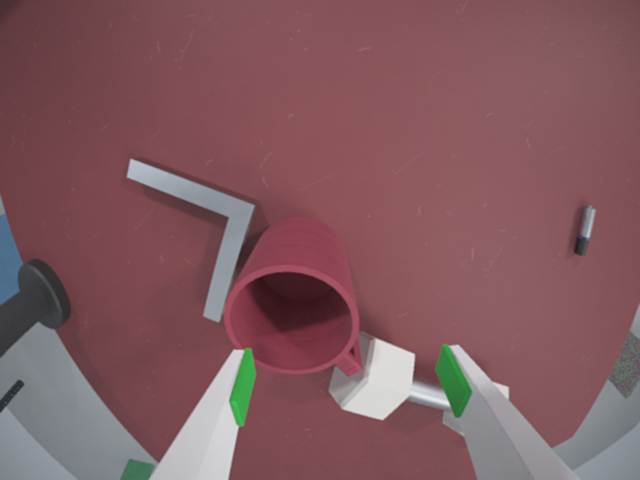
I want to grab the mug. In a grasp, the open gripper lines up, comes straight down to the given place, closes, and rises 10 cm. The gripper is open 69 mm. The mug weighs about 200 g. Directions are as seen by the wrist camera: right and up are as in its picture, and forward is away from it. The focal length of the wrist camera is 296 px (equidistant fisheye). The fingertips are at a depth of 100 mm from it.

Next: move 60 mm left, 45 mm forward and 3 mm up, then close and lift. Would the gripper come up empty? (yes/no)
yes

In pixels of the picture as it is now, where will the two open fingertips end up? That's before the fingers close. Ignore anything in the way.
(168, 314) and (290, 321)
